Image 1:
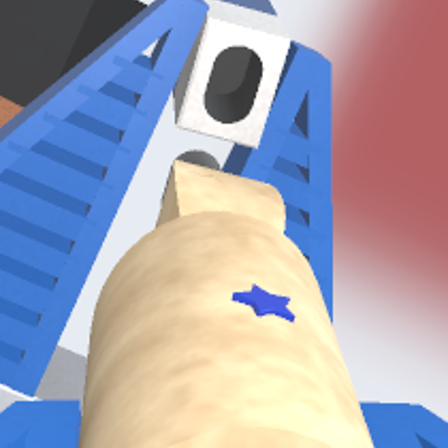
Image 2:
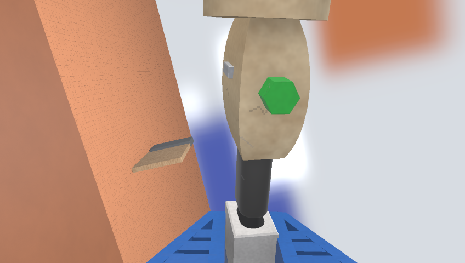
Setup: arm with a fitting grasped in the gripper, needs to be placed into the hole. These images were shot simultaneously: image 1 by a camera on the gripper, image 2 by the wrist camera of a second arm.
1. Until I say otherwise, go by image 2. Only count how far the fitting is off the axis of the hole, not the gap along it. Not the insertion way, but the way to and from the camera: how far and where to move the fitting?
11.2 mm farther from the camera
